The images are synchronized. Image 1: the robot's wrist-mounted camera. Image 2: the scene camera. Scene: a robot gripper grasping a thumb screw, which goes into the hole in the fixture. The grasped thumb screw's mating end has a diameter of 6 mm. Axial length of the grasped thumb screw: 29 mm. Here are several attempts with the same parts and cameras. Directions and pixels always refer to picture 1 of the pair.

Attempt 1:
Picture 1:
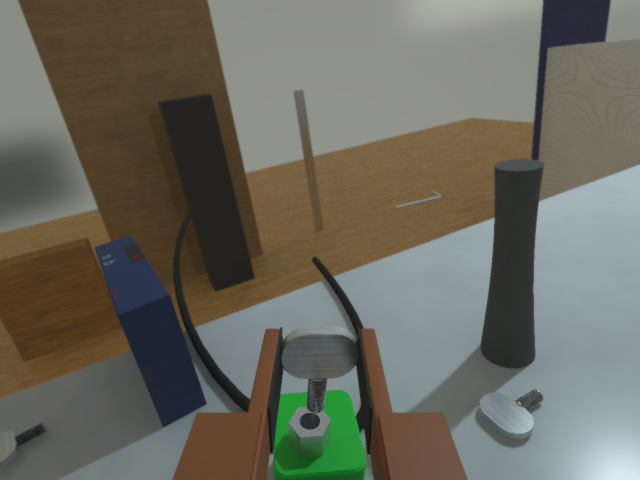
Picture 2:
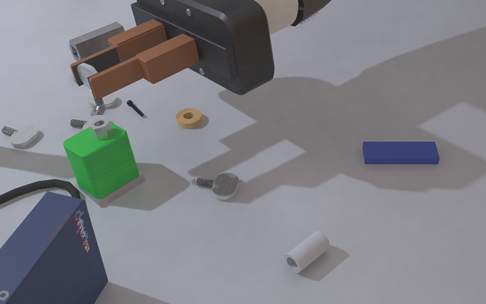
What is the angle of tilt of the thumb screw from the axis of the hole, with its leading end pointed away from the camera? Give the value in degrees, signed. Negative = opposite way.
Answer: -1
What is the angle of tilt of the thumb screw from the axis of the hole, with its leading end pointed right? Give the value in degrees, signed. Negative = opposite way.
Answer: -3
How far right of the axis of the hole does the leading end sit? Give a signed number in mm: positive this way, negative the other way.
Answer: +1.7
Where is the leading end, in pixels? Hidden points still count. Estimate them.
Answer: (315, 406)
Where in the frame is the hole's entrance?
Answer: (309, 420)

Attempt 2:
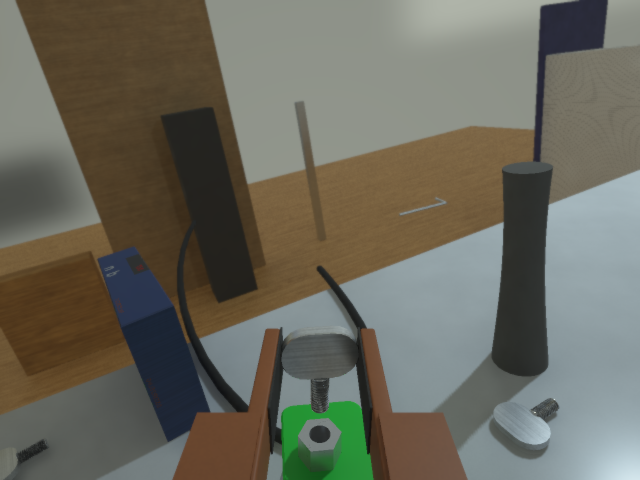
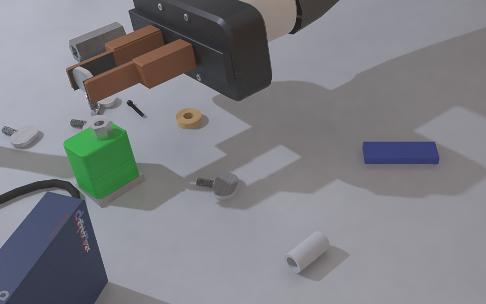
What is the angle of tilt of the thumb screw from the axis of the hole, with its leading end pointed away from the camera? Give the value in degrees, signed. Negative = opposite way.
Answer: 0
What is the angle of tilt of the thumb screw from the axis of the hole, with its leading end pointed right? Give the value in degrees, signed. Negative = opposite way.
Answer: 0
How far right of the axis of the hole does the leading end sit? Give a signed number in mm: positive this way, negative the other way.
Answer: 0.0
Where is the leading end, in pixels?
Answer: (319, 406)
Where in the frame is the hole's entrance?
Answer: (319, 433)

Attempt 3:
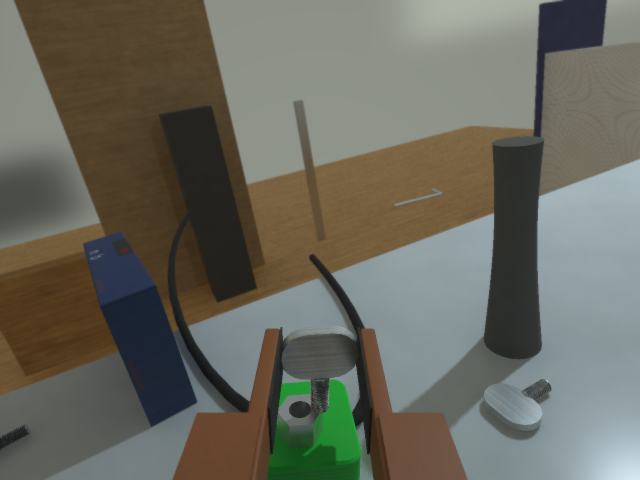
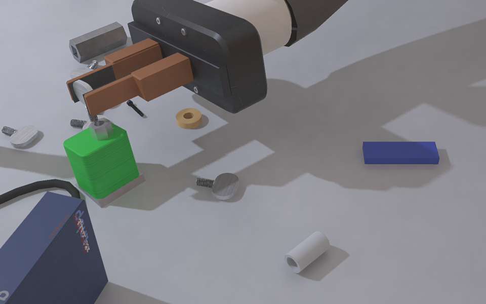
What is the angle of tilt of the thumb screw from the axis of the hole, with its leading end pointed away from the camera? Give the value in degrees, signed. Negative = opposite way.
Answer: 0
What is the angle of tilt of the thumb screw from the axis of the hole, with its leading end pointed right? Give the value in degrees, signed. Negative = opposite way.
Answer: 0
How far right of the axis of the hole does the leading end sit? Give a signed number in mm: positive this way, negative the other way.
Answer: +6.4
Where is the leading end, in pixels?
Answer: (319, 406)
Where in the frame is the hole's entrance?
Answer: (299, 409)

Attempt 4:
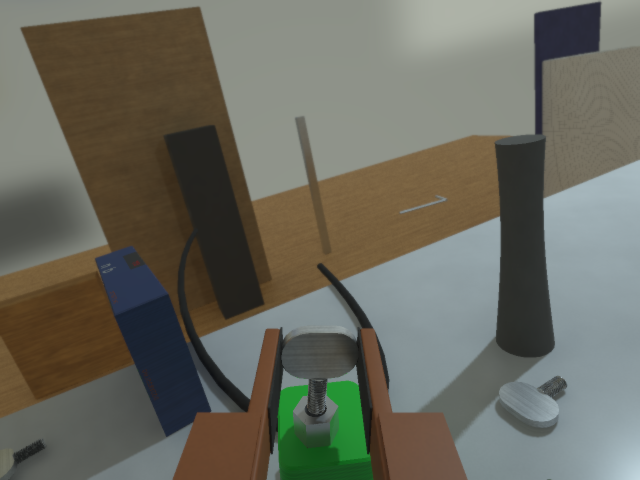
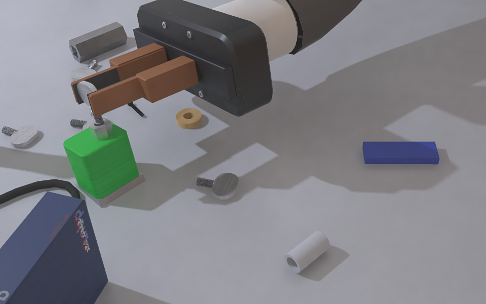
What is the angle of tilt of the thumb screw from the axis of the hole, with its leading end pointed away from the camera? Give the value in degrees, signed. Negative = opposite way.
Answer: 0
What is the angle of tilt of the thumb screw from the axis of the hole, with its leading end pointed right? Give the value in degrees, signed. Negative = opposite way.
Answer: -5
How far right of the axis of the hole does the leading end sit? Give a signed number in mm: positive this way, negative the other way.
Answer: +0.2
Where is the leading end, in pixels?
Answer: (316, 407)
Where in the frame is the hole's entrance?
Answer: (315, 408)
